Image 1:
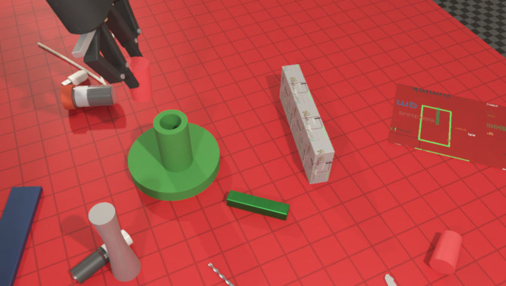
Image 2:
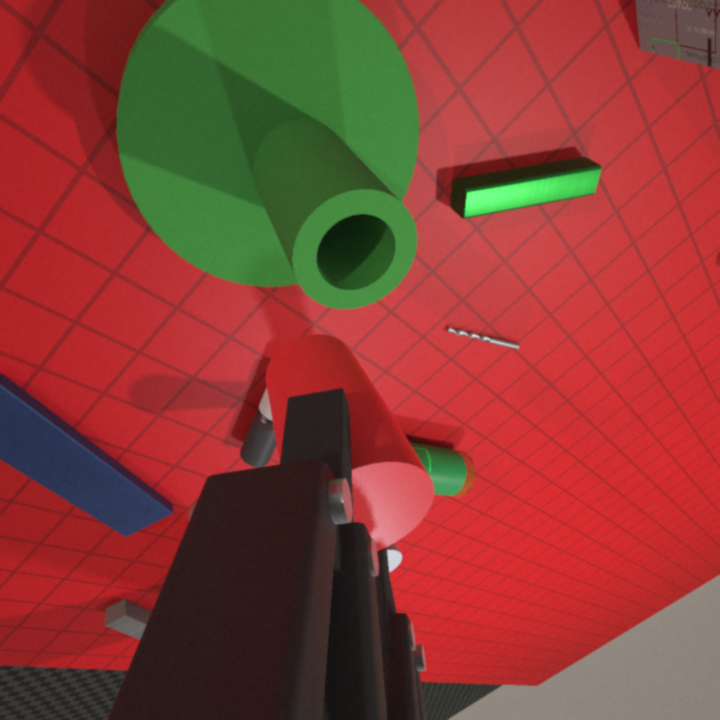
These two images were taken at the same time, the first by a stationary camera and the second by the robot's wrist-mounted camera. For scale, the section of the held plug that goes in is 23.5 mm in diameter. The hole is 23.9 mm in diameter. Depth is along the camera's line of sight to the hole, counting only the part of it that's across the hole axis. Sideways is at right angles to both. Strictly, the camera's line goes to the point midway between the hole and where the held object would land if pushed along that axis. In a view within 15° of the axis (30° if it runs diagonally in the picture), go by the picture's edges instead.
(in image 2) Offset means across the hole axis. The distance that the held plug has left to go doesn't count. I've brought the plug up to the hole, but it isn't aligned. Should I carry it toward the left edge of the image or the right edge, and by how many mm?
The right edge, 24 mm
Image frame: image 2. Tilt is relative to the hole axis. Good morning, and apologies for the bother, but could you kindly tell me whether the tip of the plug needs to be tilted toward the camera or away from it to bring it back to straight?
Toward
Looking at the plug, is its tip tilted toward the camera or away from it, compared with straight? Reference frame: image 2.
away
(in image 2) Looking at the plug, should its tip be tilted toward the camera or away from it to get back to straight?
toward
